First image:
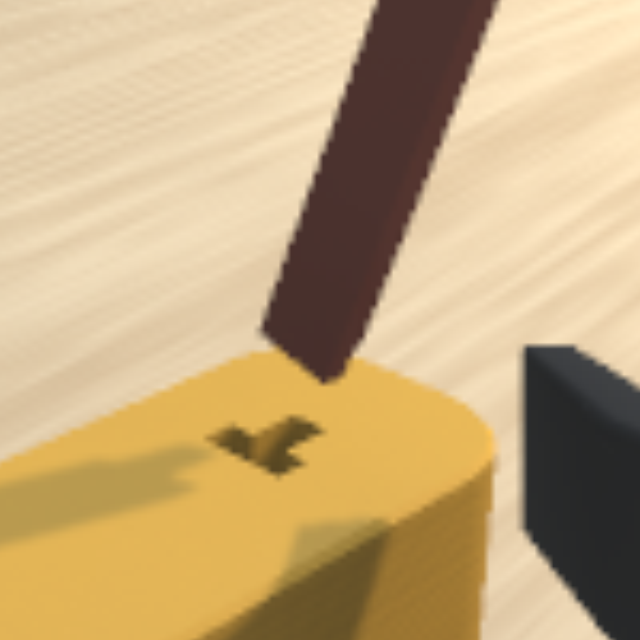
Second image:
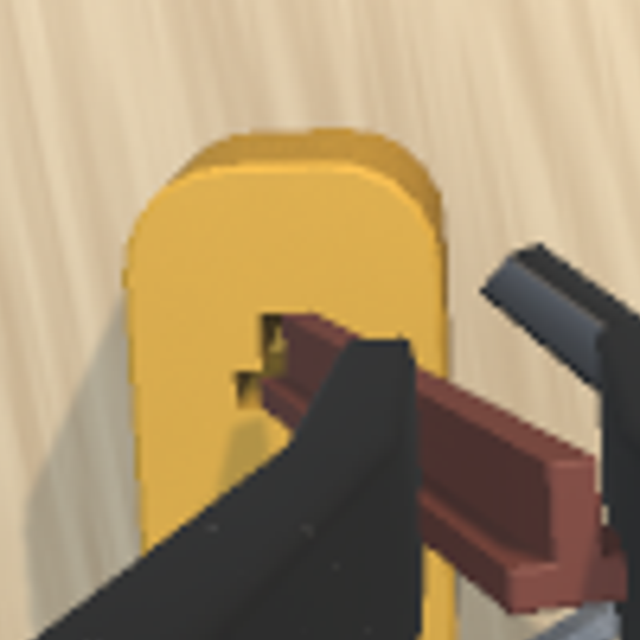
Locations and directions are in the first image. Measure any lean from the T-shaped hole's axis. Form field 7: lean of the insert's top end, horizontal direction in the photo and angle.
Right, 16°
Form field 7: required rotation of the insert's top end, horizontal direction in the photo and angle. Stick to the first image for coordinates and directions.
Left, 16°
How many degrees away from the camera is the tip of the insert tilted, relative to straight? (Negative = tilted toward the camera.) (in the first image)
7°
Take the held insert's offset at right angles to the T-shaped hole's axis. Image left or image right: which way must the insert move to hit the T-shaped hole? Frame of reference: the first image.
Image left
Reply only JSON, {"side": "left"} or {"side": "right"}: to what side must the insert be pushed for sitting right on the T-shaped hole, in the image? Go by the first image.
{"side": "left"}
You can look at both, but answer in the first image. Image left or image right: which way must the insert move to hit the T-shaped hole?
Image left
